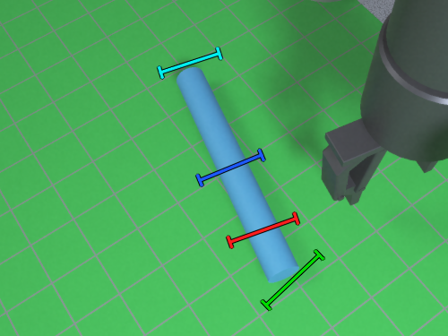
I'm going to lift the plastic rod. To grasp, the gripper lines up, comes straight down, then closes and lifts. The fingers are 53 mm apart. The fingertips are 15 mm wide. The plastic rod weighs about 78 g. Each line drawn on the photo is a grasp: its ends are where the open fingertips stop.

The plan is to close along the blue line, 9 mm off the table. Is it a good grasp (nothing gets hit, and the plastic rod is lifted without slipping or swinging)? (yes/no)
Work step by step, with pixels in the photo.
Open fingertips: [199, 180] and [261, 155]
Way in: clear.
The fingers overlap it by 15 mm from their tips.
Width at the pads: 23 mm
Once gripped, the pads press on it head-on.
Weight: about 78 g
Center of mass: [232, 167], 2 mm horizontally from the middle of where it's gripped
The pads can hold that.
Answer: yes
